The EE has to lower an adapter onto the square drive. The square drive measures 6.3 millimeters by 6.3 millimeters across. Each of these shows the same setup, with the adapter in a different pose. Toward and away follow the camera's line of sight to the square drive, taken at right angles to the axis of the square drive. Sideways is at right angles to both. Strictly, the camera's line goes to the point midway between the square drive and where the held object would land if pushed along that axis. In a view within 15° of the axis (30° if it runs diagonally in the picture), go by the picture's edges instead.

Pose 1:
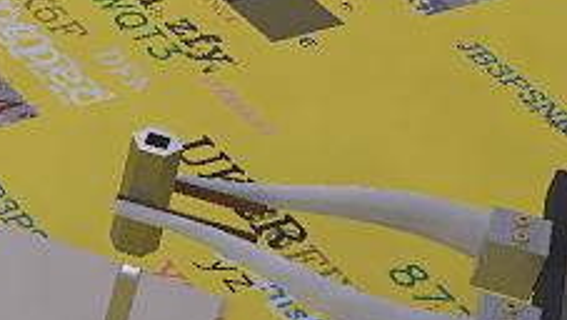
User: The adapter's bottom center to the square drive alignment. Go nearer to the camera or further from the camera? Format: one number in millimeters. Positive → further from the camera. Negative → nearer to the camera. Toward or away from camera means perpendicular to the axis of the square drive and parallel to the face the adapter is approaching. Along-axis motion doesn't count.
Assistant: -2
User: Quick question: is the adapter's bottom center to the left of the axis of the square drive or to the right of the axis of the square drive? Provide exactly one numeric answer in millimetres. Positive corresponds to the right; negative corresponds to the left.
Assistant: -1
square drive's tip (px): [130, 271]

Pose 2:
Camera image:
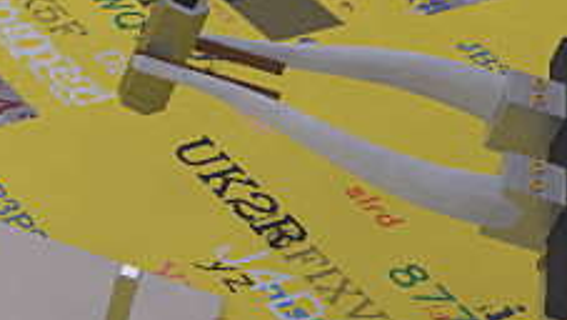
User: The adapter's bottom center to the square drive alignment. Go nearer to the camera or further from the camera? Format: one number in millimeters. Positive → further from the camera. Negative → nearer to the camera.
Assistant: -16
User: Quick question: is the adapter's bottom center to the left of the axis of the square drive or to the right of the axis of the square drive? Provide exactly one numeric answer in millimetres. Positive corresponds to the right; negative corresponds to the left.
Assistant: -10
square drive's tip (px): [130, 271]

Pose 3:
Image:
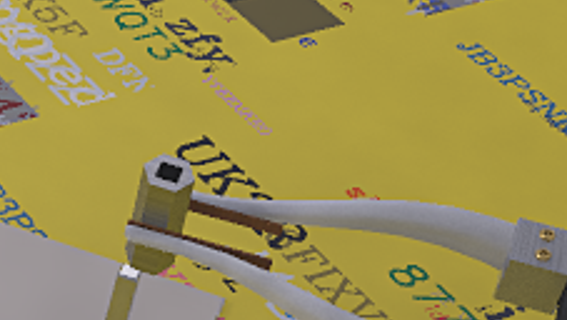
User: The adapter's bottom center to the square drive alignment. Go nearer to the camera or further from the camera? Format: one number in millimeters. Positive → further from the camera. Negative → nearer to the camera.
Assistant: +1
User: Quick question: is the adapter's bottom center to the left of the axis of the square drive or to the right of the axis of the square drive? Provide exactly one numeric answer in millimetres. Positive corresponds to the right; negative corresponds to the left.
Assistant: +4
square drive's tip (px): [130, 271]

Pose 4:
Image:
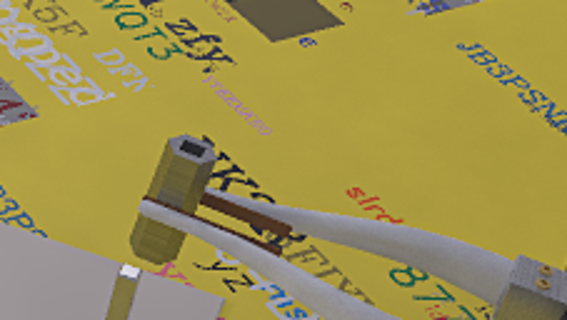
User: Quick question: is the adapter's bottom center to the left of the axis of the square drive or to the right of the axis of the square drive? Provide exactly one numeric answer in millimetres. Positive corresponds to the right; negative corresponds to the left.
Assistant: +5
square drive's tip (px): [130, 271]

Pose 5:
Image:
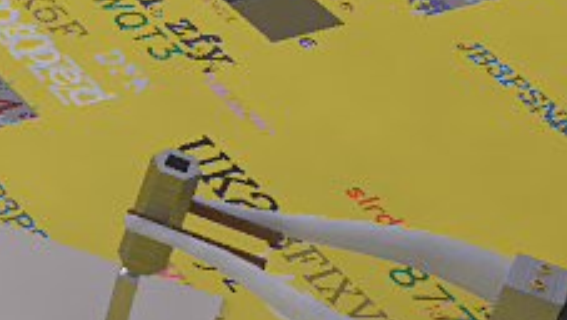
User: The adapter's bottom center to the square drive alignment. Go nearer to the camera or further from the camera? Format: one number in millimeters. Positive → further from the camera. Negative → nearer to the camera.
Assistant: 0
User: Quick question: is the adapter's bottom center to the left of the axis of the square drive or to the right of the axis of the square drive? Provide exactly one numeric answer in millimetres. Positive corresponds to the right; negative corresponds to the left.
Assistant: +2
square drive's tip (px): [130, 271]

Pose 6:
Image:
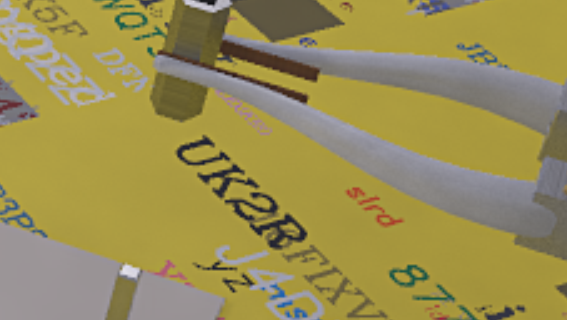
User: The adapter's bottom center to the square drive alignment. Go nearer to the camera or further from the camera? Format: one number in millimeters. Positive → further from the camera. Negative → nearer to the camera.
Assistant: 0
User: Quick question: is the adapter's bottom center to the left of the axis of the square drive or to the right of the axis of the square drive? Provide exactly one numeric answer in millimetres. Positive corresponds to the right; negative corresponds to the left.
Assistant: 0
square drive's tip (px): [130, 271]

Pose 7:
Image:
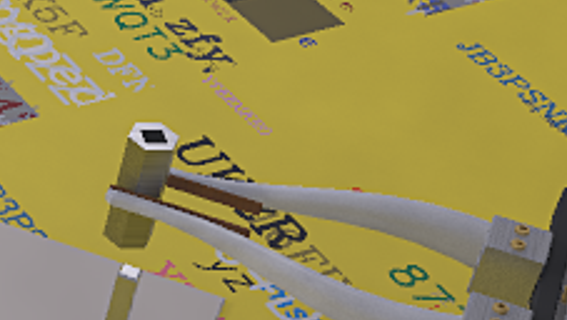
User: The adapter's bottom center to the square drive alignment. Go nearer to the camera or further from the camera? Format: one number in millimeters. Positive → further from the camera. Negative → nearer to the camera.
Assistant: -3
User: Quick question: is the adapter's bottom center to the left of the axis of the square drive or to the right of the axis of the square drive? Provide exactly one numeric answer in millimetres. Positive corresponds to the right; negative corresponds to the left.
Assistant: -4
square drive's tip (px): [130, 271]

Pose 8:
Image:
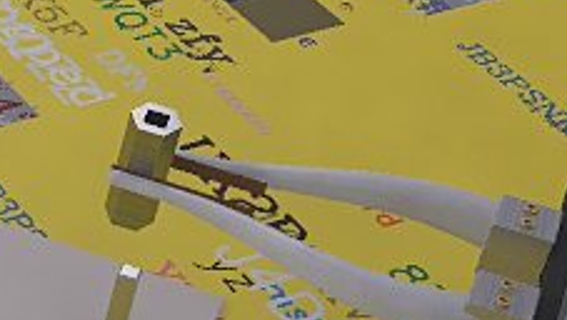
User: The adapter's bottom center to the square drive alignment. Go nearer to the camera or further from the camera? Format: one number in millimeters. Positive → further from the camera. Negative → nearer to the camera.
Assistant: -1
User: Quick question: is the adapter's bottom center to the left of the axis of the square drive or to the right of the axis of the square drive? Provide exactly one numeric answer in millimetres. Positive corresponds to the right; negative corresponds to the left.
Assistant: -5
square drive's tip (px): [130, 271]
